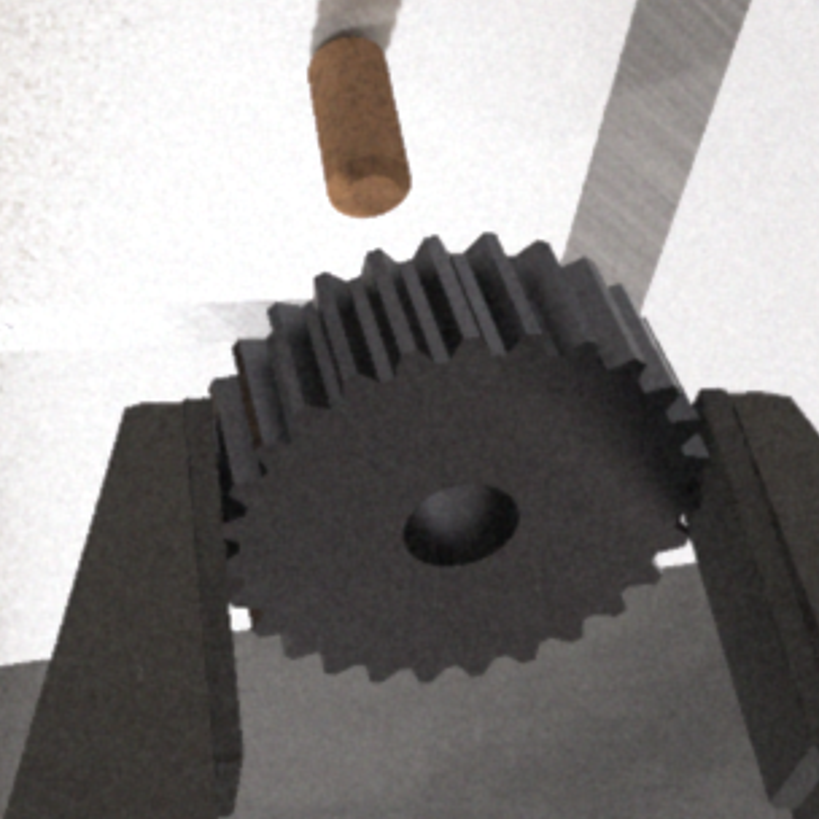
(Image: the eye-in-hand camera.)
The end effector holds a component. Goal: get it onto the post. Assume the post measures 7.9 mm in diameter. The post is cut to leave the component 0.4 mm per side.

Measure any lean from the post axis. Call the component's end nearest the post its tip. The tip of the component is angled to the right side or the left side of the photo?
It is angled to the left side.
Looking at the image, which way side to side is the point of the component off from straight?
Left
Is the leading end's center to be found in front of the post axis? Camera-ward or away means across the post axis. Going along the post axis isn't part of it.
Yes
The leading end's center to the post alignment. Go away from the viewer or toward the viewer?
Away
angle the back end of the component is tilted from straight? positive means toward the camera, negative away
+8°
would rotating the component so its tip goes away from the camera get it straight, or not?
no
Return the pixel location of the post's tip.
(371, 197)
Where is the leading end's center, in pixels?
(424, 421)
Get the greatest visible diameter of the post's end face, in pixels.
58 px
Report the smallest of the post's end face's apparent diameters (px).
41 px
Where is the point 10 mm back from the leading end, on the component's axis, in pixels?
(455, 510)
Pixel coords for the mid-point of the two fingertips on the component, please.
(443, 426)
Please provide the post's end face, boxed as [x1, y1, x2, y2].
[342, 176, 400, 218]
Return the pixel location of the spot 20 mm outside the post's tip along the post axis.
(402, 361)
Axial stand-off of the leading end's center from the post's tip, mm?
29.6 mm
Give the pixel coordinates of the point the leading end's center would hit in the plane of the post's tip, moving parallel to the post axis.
(375, 167)
